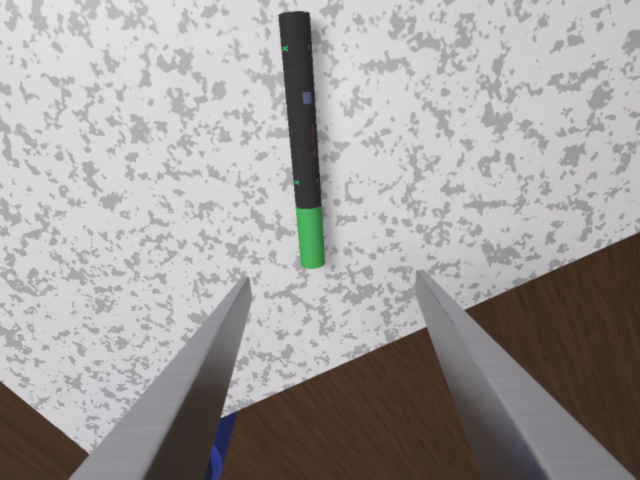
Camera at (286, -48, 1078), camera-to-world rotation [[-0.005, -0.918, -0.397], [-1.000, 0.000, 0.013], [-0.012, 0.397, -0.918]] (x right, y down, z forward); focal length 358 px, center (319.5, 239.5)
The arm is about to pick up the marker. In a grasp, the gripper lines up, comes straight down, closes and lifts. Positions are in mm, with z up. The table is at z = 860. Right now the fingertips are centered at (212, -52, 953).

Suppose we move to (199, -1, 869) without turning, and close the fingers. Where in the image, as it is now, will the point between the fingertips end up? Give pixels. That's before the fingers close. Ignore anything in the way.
(248, 234)

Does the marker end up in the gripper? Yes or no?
No

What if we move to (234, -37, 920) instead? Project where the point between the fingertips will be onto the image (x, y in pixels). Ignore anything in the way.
(299, 207)
